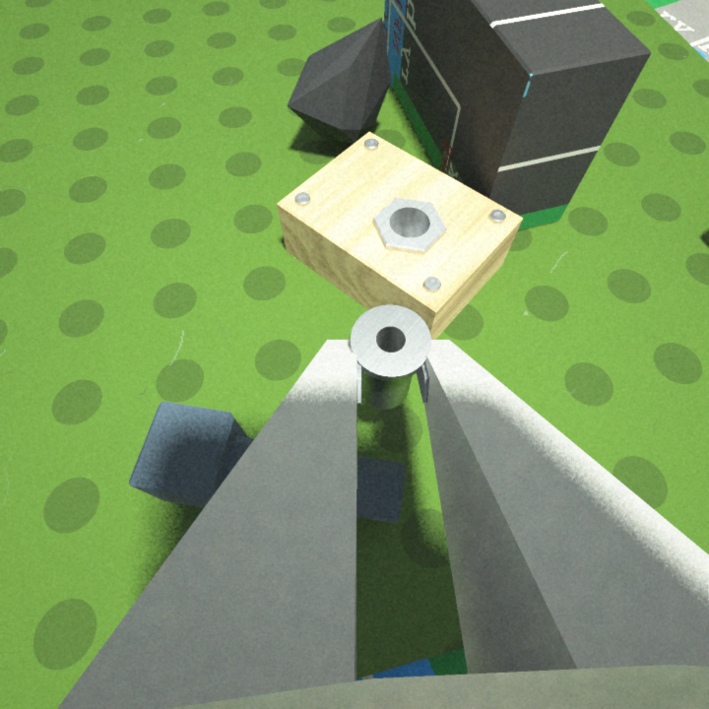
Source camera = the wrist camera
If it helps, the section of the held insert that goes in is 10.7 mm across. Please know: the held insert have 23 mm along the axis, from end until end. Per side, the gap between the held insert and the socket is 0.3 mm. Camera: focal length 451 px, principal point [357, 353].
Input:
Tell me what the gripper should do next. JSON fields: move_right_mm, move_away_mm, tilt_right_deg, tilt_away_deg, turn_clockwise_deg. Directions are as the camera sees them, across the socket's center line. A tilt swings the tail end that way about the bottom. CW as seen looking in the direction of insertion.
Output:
{"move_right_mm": 0.5, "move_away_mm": 50.6, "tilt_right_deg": 0, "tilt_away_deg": 2, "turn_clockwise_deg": 0}

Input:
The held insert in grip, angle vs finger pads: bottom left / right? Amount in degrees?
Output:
right, 0.5°

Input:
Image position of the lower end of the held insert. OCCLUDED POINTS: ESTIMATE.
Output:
[384, 386]

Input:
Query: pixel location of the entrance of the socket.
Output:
[409, 222]

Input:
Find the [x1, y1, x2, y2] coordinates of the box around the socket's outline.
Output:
[389, 207, 430, 237]

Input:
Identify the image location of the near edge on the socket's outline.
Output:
[407, 237]

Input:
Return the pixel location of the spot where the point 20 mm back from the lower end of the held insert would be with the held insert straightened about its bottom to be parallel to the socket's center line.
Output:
[390, 343]

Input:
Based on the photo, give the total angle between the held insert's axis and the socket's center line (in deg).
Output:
1.8°
